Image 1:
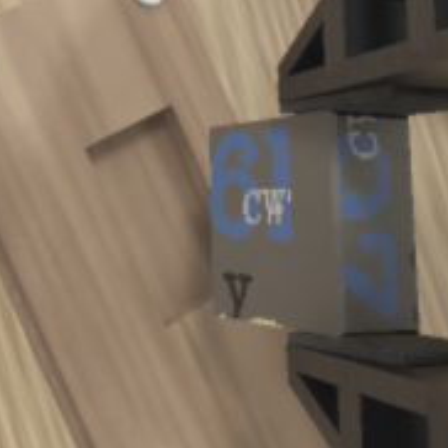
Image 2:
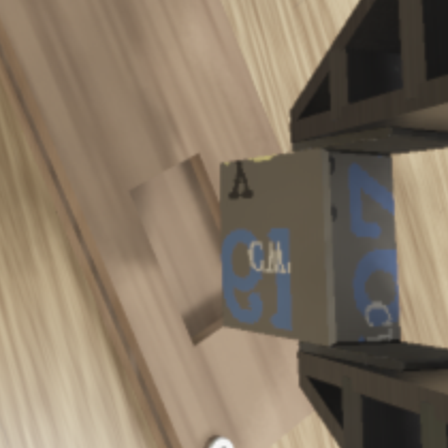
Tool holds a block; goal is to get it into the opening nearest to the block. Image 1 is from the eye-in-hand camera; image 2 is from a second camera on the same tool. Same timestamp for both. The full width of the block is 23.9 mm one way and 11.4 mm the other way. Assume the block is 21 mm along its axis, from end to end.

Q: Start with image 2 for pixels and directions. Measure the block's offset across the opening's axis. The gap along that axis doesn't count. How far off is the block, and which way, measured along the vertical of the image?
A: 0.8 mm toward the top
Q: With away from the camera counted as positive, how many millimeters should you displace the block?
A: 2.0 mm
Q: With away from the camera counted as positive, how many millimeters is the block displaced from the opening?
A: -2.0 mm
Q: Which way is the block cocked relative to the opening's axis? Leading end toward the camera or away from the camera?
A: away
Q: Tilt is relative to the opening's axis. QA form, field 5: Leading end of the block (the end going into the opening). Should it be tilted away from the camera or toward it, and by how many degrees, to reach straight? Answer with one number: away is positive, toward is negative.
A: -3°
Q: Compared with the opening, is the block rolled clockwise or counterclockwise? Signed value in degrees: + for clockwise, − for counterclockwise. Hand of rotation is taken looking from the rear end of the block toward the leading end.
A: 27
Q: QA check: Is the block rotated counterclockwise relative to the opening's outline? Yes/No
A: No
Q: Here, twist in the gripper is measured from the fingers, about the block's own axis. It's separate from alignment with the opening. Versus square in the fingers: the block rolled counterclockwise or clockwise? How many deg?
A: 0 deg
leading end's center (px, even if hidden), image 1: [244, 220]
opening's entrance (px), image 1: [168, 213]
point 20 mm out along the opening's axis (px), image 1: [254, 213]
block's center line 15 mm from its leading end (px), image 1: [332, 221]
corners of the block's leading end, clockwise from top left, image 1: [210, 132], [273, 136], [278, 307], [214, 309]
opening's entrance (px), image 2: [196, 247]
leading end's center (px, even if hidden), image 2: [250, 244]
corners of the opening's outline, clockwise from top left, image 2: [128, 190], [199, 152], [260, 301], [193, 346]
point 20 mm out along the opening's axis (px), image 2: [284, 250]
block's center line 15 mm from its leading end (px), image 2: [325, 245]
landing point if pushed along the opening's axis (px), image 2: [187, 242]
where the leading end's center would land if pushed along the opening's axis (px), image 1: [180, 219]
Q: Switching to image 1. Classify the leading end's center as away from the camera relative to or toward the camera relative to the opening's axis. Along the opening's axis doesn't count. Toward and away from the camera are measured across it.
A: away
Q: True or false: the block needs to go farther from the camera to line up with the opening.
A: False
